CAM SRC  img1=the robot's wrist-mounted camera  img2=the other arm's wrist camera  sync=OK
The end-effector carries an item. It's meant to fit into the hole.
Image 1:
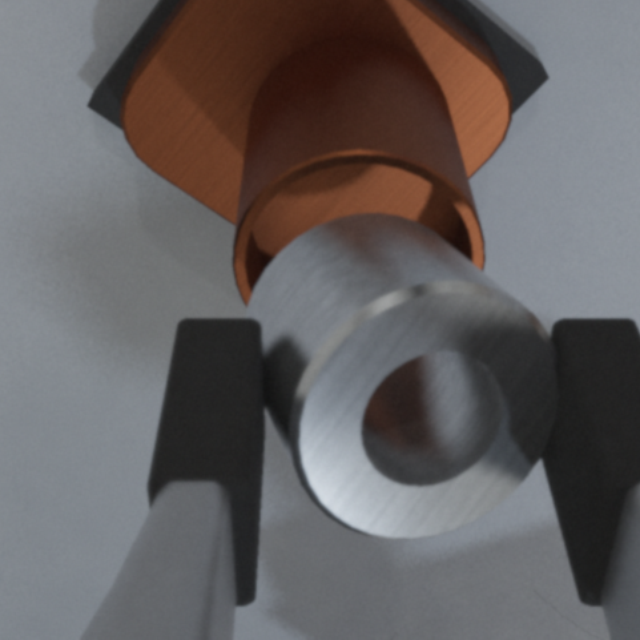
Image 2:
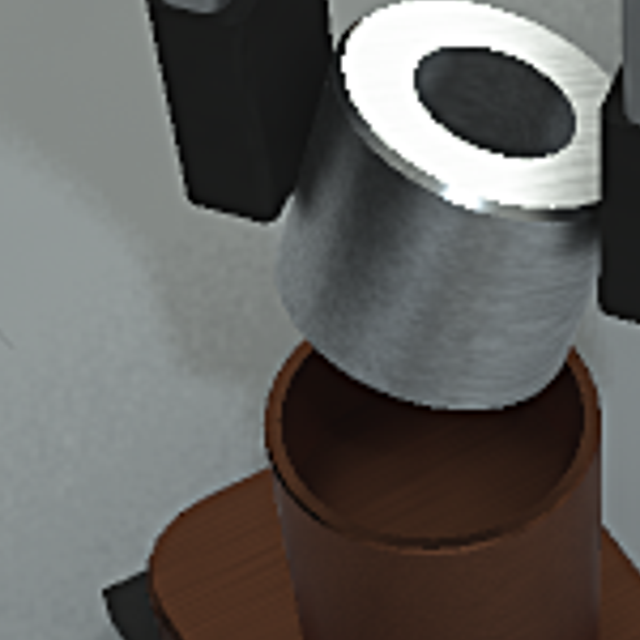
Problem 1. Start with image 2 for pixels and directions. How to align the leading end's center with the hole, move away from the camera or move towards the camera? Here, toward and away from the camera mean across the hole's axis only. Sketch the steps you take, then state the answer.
Image 2: leading end at (424, 298), hole at (433, 415)
Image 1: leading end at (361, 327), hole at (358, 265)
Let g be the gap along the axis, d the offset away from image 2's camera, and s the offset to the right in image 2
s ≈ 0.2 mm
In image 2 it looks 11.0 mm out along the axis: 0.63 g + 0.77 d = 11.0
In image 1 it looks 7.6 mm out along the axis: 0.55 g - 0.79 d - 0.28 s = 7.6
Solving: g = 15.8 mm, d = 1.3 mm
So: towards

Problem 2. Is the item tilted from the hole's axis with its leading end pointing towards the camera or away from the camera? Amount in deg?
towards, 6°

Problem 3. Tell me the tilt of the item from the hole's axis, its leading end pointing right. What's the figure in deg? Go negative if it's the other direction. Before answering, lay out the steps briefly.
Leading end at (424, 298)
20 mm back along its center line: (483, 133)
If it were straight, that would be at (410, 143)
The difference has a component of 73.9 px right
At about 11.29 px/mm, that's 73.9 / 11.29 = 6.5 mm
Its back end leans asin(6.5 / 20) = 19° that way, so its leading end points left
So: -19

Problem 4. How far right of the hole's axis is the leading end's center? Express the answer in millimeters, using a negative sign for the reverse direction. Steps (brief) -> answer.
Leading end at (424, 298), hole at (433, 415)
Gap along the axis ≈ 15.8 mm
Pushed straight in, it lands at (434, 404)
Its miss has a component of 2.2 px right
Scale that way ≈ 9.89 px/mm
Offset = 2.2 / 9.89 = 0.2 mm
So: 0.2
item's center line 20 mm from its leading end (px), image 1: (419, 403)
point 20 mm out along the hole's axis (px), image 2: (420, 279)
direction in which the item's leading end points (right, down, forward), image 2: [-0.35, 0.57, 0.74]
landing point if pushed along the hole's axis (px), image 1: (356, 257)

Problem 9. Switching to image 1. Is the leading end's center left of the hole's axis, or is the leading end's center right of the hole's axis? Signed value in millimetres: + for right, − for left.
-0.3

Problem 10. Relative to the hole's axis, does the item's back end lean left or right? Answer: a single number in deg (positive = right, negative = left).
16

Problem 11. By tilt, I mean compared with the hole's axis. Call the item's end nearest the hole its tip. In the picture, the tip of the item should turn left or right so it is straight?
right
